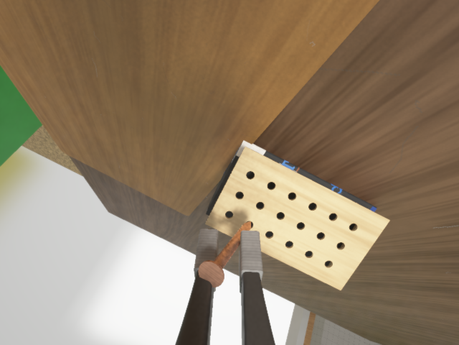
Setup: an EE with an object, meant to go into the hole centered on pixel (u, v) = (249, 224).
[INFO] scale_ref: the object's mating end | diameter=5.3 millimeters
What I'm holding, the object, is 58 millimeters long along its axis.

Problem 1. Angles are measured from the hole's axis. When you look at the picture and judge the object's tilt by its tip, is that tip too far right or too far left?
The tip is too far right.
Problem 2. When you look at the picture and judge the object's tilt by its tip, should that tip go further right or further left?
The tip should go further left.
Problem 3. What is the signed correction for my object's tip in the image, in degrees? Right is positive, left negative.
-19°
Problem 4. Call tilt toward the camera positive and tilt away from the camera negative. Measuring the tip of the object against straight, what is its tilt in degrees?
-2°
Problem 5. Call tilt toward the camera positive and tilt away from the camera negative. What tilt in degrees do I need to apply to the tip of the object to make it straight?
+2°
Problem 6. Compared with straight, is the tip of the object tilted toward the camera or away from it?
The tip is tilted 2° away from the camera.
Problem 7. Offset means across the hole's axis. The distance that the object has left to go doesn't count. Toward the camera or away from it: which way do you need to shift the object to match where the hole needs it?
Away
